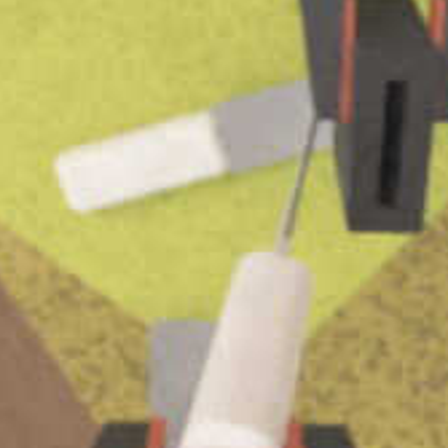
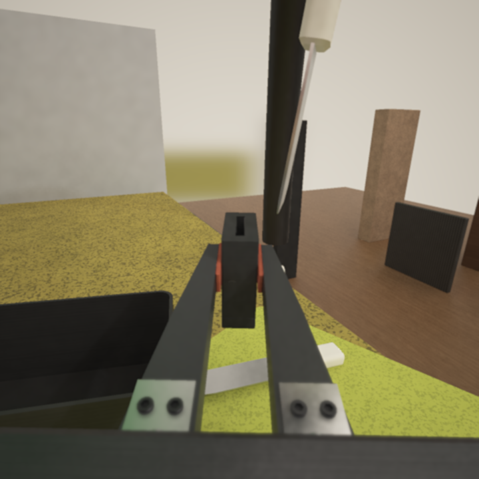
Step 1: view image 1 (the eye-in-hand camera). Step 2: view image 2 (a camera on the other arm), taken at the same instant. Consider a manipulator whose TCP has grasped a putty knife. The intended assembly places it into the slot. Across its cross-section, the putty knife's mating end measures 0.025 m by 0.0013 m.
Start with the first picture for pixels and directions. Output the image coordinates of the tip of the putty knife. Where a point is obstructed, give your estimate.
[301, 162]
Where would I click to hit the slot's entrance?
[391, 145]
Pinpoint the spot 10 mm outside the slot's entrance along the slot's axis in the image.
[397, 162]
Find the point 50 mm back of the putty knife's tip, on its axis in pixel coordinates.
[277, 259]
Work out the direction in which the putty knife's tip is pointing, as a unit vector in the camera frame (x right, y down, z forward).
[0.12, -0.50, 0.86]
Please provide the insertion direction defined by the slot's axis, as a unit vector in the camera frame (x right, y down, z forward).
[-0.01, -0.52, 0.85]
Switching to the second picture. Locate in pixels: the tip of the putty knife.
[280, 207]
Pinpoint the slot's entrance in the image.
[240, 225]
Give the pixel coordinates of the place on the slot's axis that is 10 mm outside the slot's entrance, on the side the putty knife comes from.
[240, 206]
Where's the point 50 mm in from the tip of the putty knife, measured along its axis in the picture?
[303, 98]
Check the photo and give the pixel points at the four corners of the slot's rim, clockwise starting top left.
[236, 216], [244, 216], [245, 235], [235, 235]
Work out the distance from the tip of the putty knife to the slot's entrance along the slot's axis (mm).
10 mm
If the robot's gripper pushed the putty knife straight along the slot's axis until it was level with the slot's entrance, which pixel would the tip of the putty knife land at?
[279, 225]
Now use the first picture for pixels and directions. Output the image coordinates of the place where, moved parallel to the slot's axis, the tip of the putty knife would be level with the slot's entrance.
[299, 146]
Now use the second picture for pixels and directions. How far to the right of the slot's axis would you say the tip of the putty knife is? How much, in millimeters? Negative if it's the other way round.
20
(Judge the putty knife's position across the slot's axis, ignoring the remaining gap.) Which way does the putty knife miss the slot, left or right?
right
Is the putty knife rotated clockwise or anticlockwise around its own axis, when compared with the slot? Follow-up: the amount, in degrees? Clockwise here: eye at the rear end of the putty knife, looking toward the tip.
Clockwise, 14°
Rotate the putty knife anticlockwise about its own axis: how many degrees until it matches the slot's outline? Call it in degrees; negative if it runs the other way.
14
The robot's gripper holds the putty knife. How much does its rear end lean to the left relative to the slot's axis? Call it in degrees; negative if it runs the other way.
-7
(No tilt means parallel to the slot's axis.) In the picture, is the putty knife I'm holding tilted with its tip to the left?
Yes
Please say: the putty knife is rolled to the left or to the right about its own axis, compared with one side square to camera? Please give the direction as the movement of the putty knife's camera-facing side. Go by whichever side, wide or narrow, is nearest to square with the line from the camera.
Left
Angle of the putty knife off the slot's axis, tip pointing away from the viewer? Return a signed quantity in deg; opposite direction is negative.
1
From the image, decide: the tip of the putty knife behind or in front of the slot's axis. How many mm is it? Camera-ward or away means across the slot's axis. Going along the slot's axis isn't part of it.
Behind, 2 mm
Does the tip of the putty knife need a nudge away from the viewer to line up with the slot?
No
